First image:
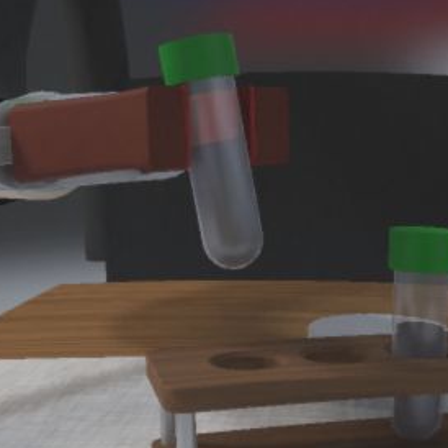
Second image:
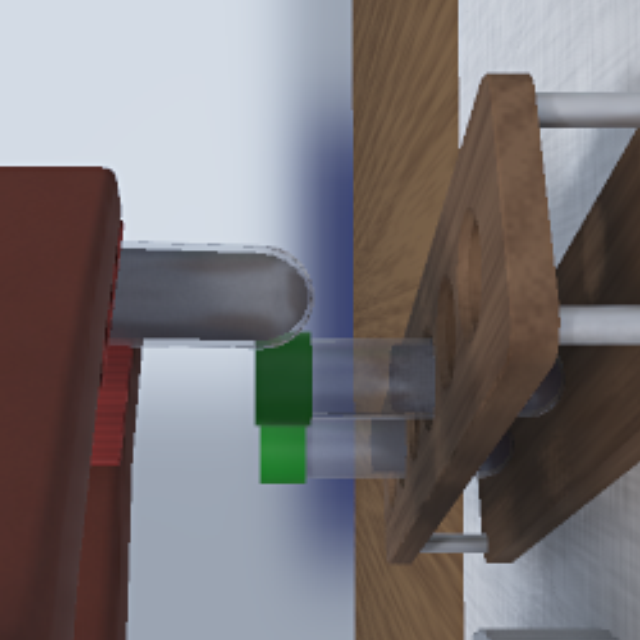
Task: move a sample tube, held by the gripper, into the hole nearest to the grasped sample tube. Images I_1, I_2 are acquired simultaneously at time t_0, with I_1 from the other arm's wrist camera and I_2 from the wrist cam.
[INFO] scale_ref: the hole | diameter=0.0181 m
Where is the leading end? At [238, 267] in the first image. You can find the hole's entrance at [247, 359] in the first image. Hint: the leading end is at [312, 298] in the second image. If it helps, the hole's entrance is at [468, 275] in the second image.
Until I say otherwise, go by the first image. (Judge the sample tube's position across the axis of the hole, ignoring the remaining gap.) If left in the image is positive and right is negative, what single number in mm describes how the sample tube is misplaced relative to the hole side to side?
+2.0 mm
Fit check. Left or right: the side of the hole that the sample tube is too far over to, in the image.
Left
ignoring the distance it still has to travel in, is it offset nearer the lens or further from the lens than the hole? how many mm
further from the lens, 4.0 mm
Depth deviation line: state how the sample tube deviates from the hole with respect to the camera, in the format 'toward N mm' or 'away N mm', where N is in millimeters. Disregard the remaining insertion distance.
away 4.0 mm
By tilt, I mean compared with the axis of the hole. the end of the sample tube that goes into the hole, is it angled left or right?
right
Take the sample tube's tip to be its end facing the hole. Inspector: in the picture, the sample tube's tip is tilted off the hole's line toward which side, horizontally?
Right
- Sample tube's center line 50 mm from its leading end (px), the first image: [203, 81]
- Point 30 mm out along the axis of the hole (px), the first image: [245, 247]
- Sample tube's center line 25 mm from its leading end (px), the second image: [145, 293]
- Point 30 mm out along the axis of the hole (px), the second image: [273, 275]
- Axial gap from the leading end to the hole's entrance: 24.2 mm
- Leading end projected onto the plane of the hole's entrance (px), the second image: [471, 298]
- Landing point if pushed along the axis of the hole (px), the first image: [240, 356]
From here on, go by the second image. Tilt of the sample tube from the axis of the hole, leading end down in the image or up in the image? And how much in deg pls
Down, 2 degrees
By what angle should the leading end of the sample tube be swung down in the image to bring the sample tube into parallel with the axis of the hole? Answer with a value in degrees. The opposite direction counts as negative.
-2
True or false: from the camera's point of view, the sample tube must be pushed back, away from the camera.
True
